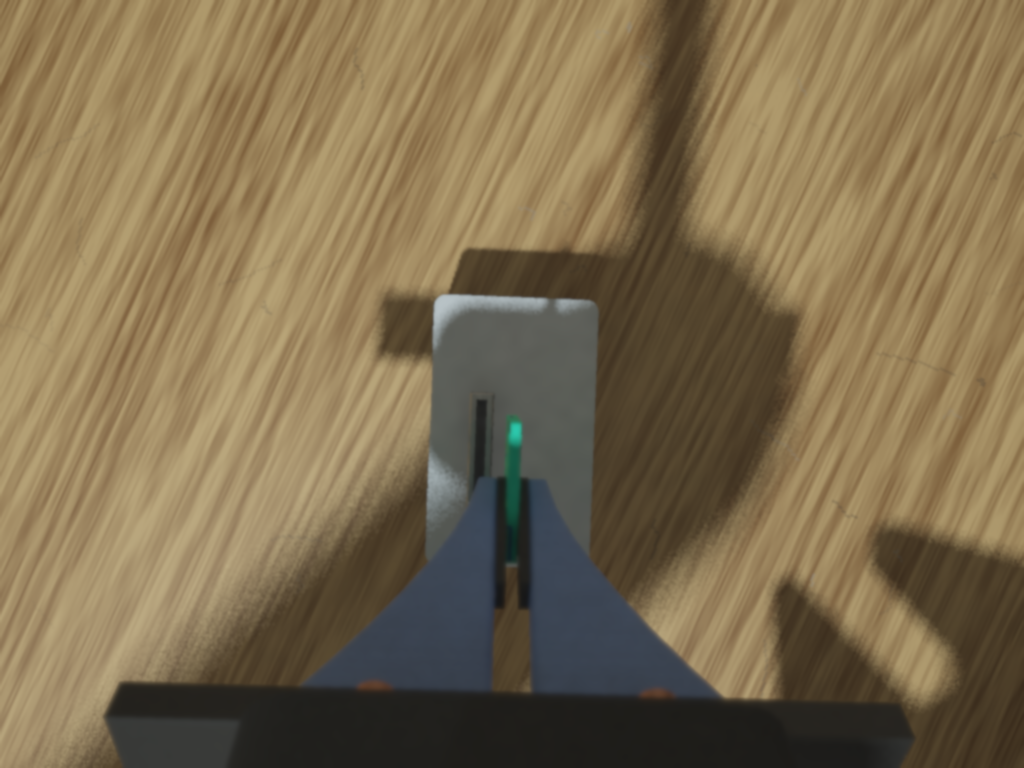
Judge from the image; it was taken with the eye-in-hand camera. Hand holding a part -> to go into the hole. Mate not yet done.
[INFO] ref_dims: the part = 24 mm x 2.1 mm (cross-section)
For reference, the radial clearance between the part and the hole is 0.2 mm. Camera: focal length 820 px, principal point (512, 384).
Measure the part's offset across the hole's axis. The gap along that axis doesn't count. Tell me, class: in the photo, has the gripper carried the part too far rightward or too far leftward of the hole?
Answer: It has carried it too far rightward.
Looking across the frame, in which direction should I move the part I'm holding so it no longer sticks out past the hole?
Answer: To the left.
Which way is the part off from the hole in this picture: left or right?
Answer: right
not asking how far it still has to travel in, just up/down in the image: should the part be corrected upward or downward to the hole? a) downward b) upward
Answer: b
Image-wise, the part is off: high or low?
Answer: Low
